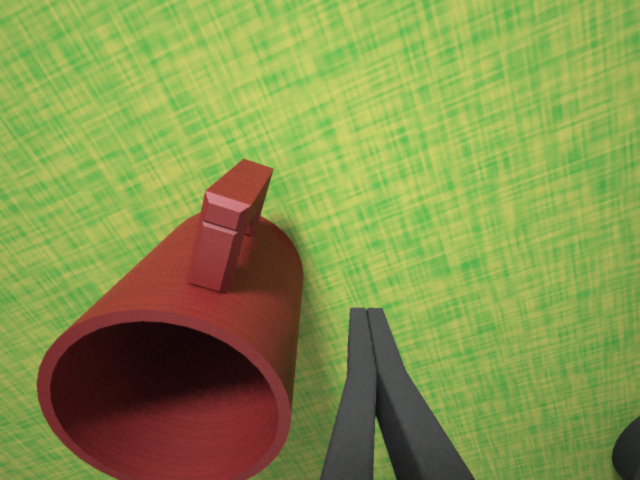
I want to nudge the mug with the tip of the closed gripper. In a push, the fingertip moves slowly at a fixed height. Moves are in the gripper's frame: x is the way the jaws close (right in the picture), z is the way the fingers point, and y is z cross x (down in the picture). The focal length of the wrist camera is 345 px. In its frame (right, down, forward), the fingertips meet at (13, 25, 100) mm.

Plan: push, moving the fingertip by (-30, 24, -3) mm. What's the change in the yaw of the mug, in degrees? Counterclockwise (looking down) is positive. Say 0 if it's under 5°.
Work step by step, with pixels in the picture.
The push goes from (364, 326) to (265, 388).
In the picture, it goes mostly left.
The center of mass is at (216, 304). Projected to the push's height, it's at (184, 369).
The push's line passes below the center of mass.
Pushing left, below the center of mass, turns it clockwise.
Answer: -18

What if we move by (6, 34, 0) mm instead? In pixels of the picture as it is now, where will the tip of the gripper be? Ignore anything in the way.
(375, 402)

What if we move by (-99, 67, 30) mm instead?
(131, 388)

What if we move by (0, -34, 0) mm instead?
(375, 220)

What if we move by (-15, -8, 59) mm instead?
(314, 215)
